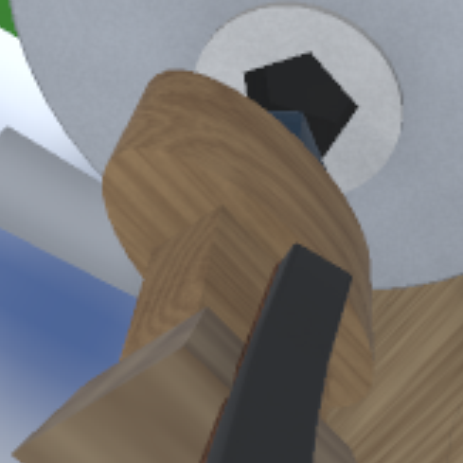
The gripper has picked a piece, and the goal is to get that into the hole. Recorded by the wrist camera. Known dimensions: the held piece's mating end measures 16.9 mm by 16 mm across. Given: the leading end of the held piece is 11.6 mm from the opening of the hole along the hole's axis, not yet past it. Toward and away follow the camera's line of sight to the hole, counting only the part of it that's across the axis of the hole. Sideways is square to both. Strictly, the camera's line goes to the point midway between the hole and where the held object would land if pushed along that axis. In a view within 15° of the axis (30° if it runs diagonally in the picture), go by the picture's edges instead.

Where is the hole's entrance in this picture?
(297, 106)
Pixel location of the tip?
(270, 146)
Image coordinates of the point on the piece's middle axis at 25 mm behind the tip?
(255, 233)
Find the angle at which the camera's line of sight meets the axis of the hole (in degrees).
27°
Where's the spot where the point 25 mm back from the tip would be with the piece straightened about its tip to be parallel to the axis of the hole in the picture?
(234, 229)
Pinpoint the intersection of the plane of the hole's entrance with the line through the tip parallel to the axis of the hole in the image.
(285, 112)
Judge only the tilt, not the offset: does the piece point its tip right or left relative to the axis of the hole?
left
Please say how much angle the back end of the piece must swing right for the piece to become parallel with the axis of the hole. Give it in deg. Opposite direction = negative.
-6
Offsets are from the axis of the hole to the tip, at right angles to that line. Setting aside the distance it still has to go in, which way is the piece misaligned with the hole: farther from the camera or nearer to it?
Farther
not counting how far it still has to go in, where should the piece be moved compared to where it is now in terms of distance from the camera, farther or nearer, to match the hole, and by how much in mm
nearer, 1.9 mm
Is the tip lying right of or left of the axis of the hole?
left
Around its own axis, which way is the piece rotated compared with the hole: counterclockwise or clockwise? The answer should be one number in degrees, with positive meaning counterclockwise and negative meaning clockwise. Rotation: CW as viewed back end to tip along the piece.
-21
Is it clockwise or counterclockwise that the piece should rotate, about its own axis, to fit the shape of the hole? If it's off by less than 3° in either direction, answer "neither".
counterclockwise
